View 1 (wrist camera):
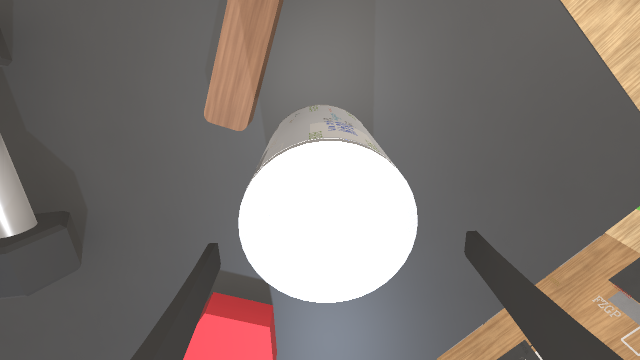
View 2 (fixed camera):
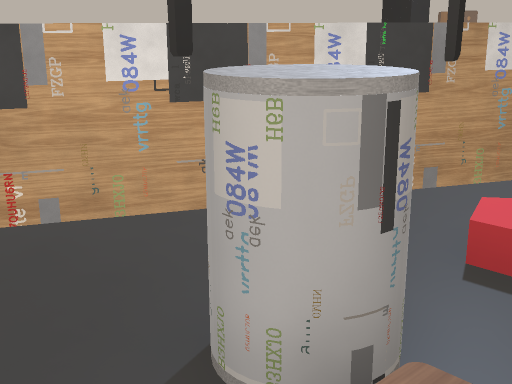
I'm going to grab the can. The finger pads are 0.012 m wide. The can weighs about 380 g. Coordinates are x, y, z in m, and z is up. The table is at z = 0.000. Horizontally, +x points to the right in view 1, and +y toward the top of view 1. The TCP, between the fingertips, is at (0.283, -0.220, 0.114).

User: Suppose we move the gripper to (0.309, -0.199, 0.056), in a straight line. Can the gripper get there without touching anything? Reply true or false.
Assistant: false
